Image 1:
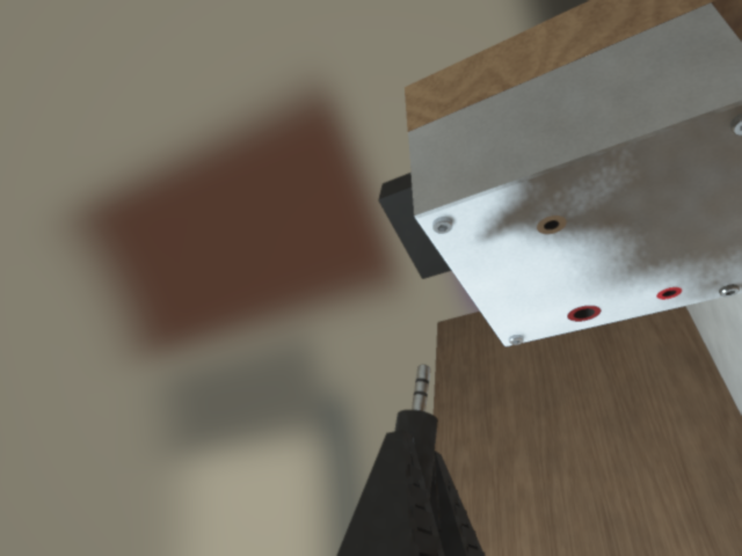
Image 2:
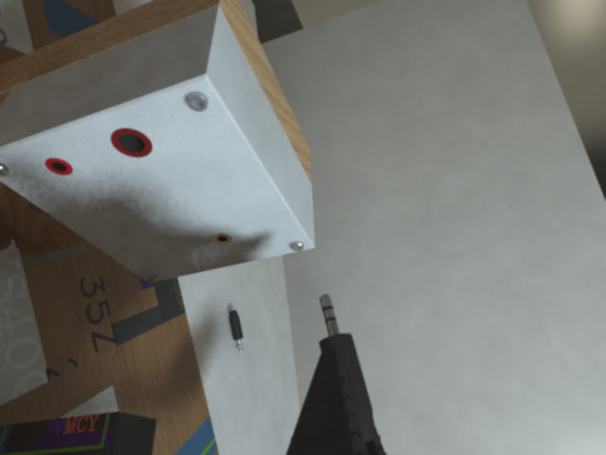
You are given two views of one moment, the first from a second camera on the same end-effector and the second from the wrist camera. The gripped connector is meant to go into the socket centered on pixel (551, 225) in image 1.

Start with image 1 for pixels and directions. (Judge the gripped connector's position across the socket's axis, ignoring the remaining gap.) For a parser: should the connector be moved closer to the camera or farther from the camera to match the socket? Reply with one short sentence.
It should be moved closer to the camera.
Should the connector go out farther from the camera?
No
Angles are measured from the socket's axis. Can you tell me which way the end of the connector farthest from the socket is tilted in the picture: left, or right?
Left
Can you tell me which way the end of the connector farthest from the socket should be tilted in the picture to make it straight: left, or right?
Right
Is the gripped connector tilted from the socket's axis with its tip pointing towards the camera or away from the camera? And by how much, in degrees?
away, 5°
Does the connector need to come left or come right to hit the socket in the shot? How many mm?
Right, 38.0 mm
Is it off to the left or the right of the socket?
left
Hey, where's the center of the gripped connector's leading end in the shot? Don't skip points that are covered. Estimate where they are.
(424, 366)
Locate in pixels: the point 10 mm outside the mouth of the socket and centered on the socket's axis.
(559, 255)
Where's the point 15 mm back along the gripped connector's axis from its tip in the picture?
(416, 421)
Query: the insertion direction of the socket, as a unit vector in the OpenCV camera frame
[-0.01, -0.82, 0.57]
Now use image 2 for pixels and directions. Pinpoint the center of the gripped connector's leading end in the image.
(324, 295)
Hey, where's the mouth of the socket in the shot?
(222, 238)
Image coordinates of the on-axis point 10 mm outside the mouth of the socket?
(220, 261)
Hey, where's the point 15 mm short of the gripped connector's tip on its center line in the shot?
(336, 342)
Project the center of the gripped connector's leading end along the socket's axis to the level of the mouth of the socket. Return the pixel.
(319, 214)
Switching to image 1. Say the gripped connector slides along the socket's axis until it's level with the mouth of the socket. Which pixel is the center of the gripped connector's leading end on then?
(417, 268)
